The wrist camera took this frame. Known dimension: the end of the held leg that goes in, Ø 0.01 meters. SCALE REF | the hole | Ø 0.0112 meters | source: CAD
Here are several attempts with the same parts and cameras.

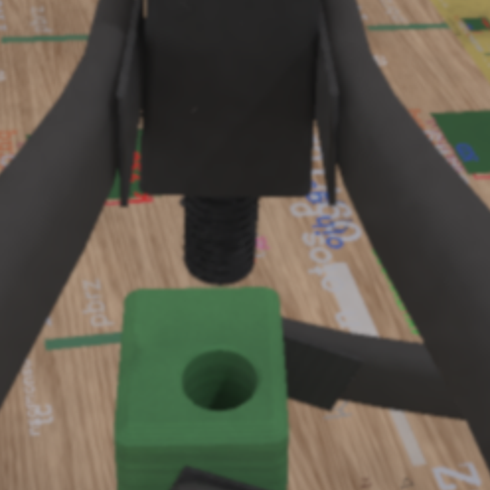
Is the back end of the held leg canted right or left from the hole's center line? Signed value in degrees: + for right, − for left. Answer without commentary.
2

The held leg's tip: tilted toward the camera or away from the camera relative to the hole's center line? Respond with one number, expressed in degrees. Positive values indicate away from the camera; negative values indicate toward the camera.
1

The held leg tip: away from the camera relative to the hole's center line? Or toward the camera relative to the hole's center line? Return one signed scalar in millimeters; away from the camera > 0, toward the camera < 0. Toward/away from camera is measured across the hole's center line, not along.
-4

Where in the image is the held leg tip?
(219, 261)

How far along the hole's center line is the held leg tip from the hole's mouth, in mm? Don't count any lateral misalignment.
26 mm

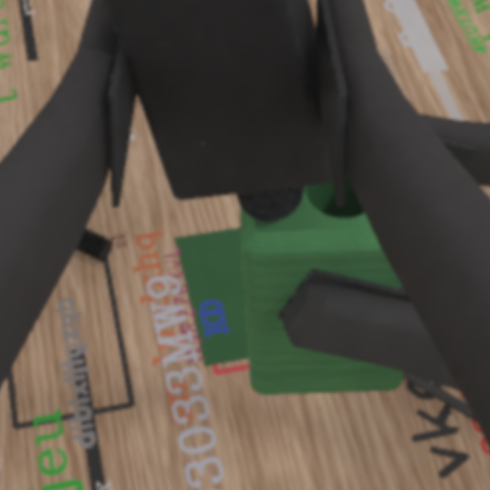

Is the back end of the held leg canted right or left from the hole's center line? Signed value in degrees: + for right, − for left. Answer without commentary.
-7

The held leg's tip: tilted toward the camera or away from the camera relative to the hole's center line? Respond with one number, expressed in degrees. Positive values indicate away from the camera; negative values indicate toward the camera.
9

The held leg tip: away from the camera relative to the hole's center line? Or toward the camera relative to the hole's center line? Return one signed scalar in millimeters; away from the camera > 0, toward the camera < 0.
-3

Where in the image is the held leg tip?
(271, 191)

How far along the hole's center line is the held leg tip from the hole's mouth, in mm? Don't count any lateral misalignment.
3 mm

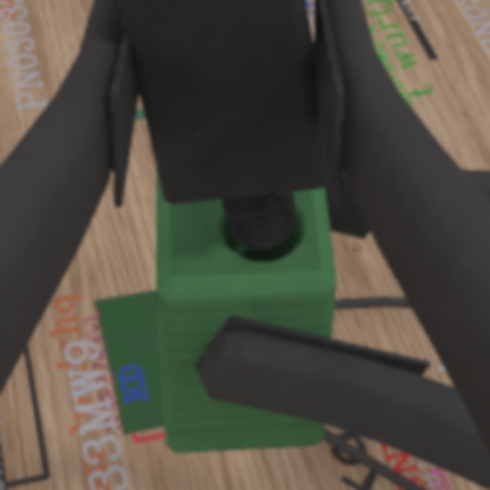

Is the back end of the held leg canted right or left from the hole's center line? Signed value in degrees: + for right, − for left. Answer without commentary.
-8

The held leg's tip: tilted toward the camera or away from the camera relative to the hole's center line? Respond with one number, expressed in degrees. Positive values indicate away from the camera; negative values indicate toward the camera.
3

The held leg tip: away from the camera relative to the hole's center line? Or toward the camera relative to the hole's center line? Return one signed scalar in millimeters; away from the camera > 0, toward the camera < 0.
0

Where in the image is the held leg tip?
(262, 220)

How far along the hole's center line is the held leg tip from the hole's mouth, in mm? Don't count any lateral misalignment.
2 mm

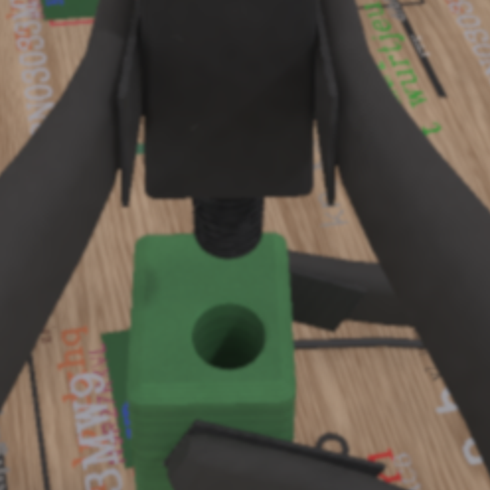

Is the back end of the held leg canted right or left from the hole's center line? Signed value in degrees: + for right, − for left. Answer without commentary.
0

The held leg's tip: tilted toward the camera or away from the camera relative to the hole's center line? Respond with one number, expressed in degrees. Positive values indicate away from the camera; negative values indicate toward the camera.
0

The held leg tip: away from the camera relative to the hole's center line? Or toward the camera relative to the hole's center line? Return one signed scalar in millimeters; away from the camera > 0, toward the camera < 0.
0

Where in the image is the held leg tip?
(228, 231)

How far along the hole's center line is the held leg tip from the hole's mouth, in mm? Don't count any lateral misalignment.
24 mm

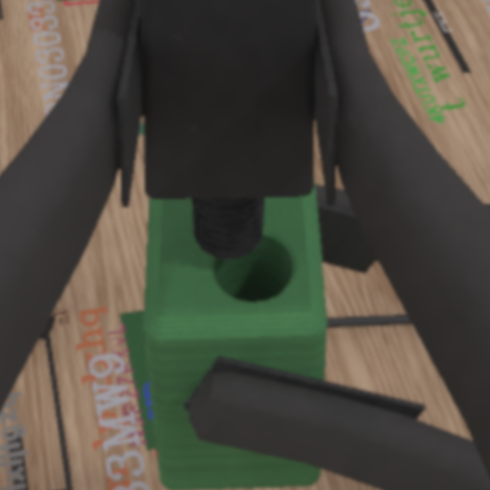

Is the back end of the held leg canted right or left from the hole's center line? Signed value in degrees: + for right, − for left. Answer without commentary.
1

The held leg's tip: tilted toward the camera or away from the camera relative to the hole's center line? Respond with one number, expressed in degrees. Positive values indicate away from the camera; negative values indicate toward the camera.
0

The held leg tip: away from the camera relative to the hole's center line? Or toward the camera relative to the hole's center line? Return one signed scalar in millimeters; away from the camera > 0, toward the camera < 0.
3

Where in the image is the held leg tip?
(228, 231)

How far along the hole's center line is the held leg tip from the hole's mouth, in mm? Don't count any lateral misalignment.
4 mm

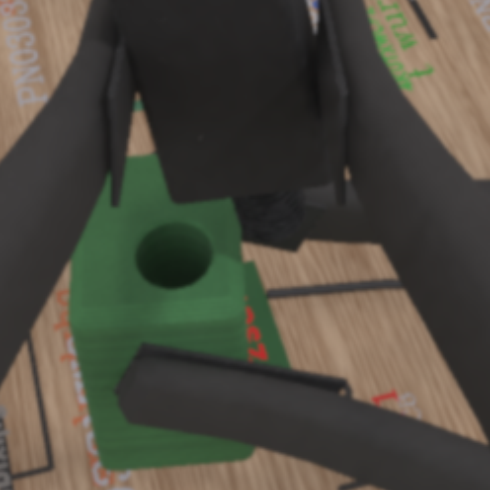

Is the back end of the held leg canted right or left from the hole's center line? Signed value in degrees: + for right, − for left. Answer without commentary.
-8

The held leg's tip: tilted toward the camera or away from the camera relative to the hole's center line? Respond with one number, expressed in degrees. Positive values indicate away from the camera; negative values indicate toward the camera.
3

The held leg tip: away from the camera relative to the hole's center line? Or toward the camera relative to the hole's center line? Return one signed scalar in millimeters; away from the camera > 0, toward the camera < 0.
0

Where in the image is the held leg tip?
(272, 213)

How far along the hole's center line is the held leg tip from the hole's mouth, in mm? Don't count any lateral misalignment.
6 mm

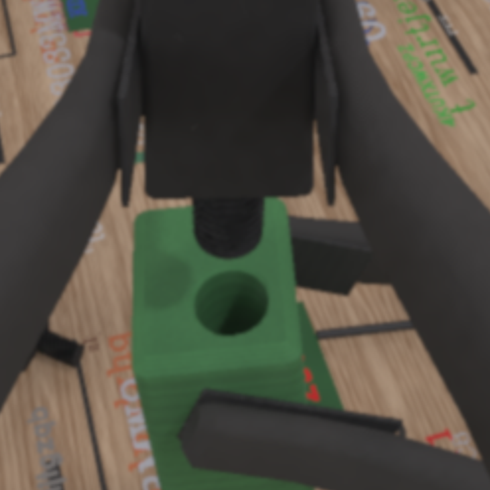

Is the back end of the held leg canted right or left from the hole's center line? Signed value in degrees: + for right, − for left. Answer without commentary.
5

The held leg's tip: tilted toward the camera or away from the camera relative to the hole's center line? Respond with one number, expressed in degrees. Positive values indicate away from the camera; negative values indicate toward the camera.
1

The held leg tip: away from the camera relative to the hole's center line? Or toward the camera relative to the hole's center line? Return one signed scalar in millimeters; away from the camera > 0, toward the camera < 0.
-2

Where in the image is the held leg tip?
(228, 231)

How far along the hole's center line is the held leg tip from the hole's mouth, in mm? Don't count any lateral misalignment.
18 mm

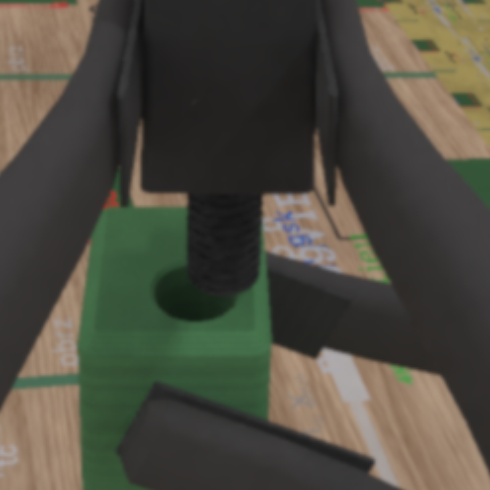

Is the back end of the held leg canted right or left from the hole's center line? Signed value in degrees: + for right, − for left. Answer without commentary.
0

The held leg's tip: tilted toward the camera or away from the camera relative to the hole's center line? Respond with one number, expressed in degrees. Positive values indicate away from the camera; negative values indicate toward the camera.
0

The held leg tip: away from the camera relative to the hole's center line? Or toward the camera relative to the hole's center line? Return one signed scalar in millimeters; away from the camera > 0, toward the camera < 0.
0

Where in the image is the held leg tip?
(223, 272)

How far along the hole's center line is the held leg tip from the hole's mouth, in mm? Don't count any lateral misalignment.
3 mm
